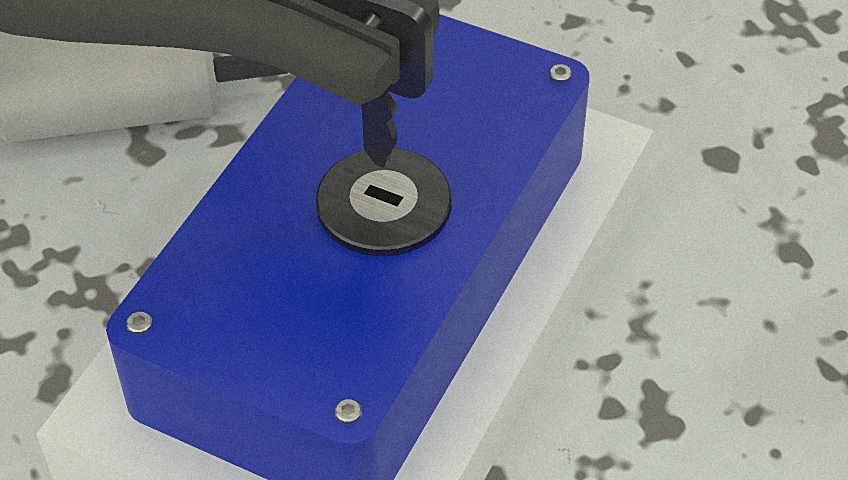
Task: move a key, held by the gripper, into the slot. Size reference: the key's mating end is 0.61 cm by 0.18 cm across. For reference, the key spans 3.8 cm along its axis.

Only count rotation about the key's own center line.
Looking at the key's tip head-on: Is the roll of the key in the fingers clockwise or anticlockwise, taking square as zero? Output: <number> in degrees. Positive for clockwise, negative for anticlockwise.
+5.3
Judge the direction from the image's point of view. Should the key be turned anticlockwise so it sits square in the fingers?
no
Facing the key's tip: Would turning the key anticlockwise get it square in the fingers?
yes
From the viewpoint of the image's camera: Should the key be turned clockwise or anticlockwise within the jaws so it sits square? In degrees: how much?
clockwise, 5.3°
